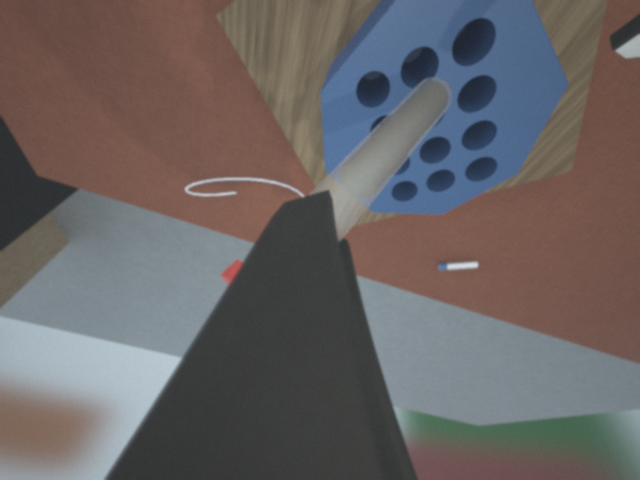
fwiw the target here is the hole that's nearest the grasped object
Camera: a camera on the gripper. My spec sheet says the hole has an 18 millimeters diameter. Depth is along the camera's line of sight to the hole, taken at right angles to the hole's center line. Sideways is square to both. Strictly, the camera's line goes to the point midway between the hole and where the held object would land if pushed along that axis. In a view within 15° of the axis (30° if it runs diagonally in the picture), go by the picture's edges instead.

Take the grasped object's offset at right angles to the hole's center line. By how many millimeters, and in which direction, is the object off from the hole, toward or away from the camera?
5.0 mm away from the camera
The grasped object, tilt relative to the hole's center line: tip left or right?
right
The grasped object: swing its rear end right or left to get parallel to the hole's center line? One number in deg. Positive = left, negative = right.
-29
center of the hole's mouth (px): (419, 68)
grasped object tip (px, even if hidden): (433, 96)
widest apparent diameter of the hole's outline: 45 px
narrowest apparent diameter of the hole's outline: 35 px
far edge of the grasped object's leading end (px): (438, 112)
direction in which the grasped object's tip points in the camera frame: [0.59, -0.69, 0.41]
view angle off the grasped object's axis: 30°
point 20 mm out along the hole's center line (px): (425, 81)
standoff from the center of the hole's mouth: 27.4 mm
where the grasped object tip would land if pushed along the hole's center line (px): (424, 77)
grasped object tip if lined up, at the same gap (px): (427, 86)
